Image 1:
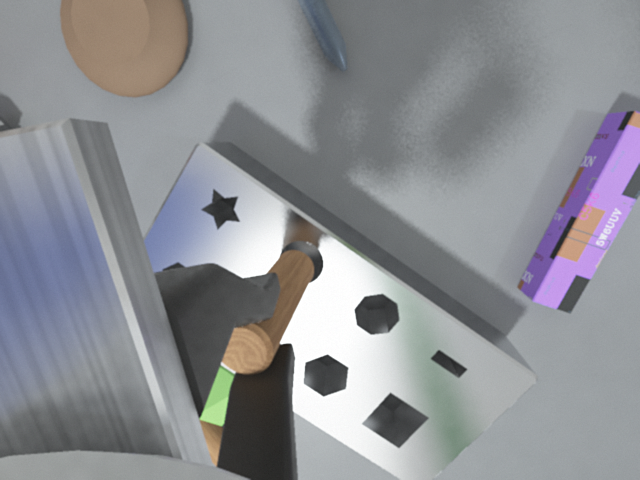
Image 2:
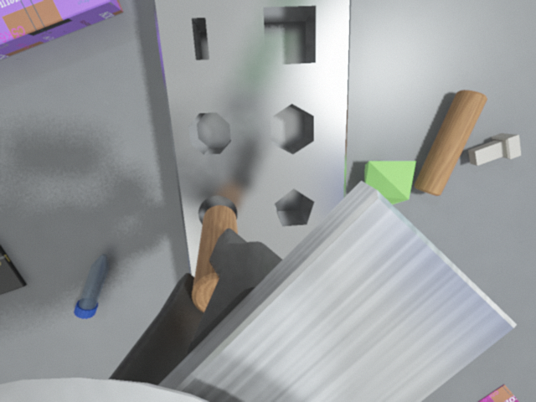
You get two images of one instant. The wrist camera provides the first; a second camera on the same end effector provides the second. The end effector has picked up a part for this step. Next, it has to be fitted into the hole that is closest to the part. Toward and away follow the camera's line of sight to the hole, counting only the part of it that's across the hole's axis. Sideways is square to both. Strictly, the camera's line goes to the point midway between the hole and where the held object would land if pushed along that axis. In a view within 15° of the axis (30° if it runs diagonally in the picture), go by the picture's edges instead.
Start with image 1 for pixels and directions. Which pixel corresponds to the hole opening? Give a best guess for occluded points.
(301, 263)
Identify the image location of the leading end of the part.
(295, 267)
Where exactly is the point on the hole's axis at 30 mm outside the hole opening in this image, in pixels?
(291, 287)
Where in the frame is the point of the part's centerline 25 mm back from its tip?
(281, 290)
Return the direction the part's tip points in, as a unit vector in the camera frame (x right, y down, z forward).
[0.17, -0.28, 0.94]
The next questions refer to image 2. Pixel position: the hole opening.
(218, 214)
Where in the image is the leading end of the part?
(219, 219)
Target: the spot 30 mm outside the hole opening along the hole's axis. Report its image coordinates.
(212, 235)
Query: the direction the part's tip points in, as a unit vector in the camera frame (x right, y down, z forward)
[-0.14, -0.34, 0.93]
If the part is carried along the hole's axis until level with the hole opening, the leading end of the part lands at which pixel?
(220, 216)
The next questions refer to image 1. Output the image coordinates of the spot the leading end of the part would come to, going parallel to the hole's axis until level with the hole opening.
(297, 263)
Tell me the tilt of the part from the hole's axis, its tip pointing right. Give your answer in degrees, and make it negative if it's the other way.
+3.9
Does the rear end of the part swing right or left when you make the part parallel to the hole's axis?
Right
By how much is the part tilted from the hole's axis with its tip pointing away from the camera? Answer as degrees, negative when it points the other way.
-3.1
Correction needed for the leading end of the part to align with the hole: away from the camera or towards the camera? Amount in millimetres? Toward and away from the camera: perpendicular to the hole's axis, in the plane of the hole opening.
1.0 mm towards
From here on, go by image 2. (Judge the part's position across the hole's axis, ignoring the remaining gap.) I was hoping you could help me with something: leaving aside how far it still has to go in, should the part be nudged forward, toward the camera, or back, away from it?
forward
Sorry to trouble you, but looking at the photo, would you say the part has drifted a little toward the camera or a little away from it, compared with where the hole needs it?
away
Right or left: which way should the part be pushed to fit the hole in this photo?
It should be pushed to the left.
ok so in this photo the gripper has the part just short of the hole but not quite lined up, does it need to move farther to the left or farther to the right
farther to the left
